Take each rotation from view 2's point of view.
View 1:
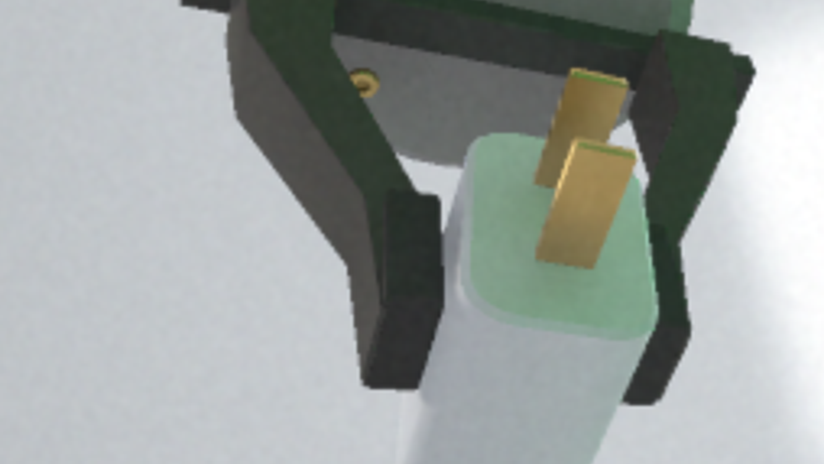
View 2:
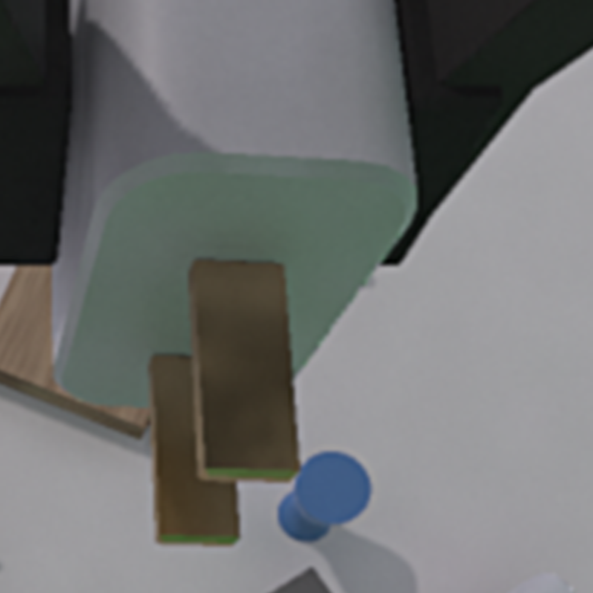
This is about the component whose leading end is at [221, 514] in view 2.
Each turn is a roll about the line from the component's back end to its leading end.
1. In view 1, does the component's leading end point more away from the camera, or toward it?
Toward
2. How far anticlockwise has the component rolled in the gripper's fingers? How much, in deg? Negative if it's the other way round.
-4.5
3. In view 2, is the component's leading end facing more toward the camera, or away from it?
Toward
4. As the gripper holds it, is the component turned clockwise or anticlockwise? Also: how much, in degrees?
4.5 degrees clockwise
